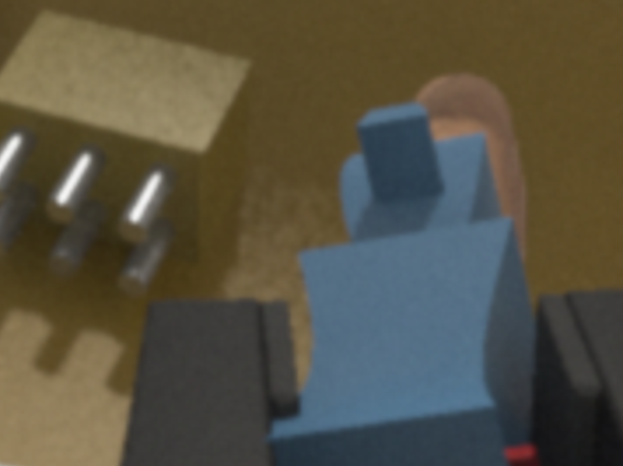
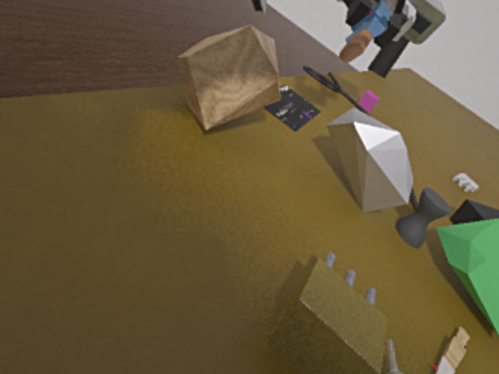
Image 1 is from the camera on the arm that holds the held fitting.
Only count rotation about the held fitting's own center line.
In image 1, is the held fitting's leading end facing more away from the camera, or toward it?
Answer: Away
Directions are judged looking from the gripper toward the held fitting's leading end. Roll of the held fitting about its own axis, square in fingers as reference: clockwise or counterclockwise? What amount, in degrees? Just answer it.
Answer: Counterclockwise, 13 degrees
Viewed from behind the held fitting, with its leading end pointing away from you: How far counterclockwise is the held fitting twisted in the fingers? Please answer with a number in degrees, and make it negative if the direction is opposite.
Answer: 13
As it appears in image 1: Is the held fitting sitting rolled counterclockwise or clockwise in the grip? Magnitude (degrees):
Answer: Counterclockwise, 13 degrees
